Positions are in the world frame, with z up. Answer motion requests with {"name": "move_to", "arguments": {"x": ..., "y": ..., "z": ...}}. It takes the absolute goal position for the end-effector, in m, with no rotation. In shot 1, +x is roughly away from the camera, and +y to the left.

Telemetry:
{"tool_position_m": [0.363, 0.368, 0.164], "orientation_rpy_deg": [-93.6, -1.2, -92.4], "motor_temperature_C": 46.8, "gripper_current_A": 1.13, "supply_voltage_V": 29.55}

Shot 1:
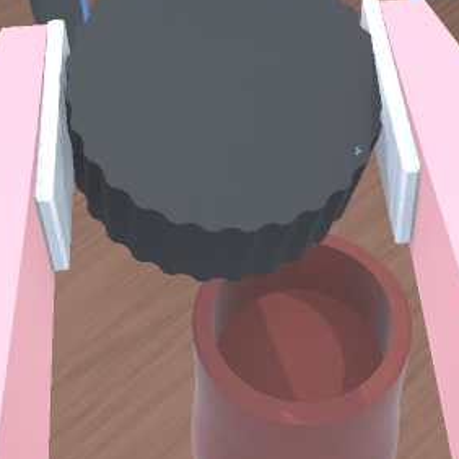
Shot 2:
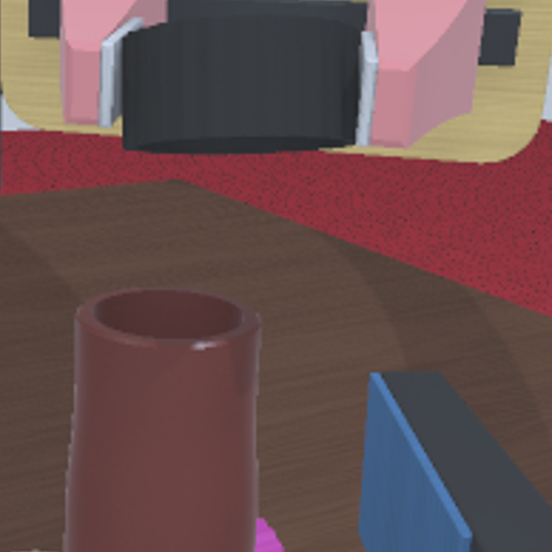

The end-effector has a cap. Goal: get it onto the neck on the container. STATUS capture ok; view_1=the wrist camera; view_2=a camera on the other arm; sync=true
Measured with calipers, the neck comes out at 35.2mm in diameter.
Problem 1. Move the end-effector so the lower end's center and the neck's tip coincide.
{"name": "move_to", "arguments": {"x": 0.354, "y": 0.356, "z": 0.130}}
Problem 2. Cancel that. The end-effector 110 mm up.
{"name": "move_to", "arguments": {"x": 0.363, "y": 0.368, "z": 0.274}}
